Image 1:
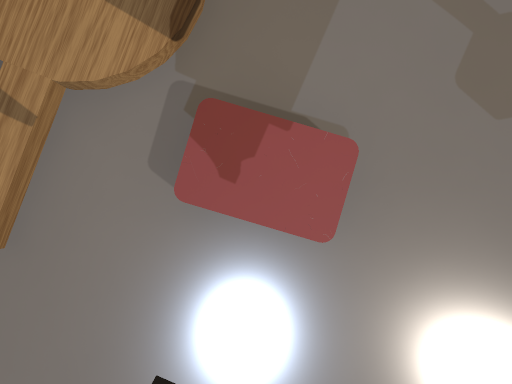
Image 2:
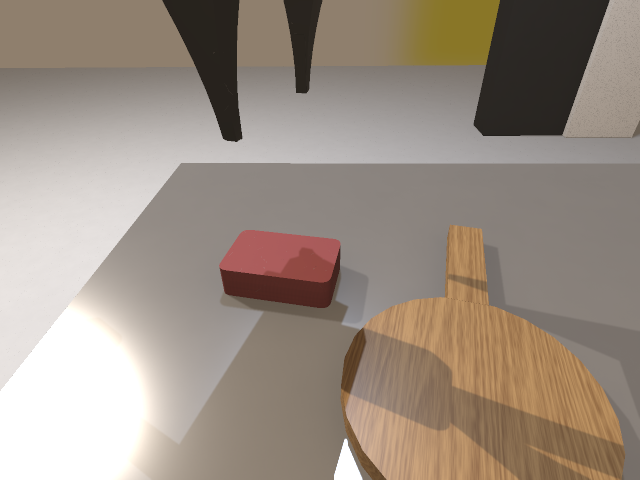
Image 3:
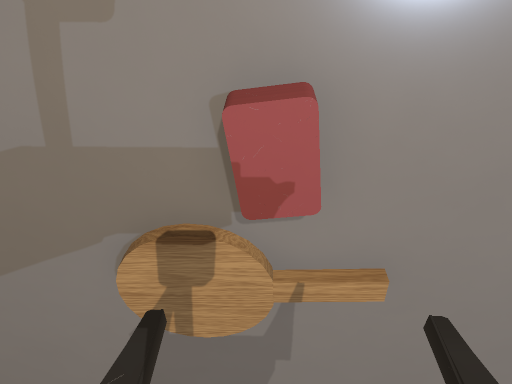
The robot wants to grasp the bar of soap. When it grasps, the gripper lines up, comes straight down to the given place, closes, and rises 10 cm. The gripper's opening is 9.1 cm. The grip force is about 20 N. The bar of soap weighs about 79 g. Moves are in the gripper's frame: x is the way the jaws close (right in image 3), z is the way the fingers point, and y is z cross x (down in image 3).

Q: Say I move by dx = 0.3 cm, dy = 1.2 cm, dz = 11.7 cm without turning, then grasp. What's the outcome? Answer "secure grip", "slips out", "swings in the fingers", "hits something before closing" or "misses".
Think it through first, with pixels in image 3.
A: Open fingertips: (217, 168) and (357, 169)
Their height above the table: 0.8 cm
Way in: clear.
The fingers overlap it by 1.5 cm from their tips.
Width at the pads: 5.3 cm
Once gripped, the pads press on it about 10° from head-on.
Weight: about 79 g
Center of mass: (275, 156), 1.1 cm horizontally from the middle of where it's gripped
The pads can hold that.
Answer: secure grip
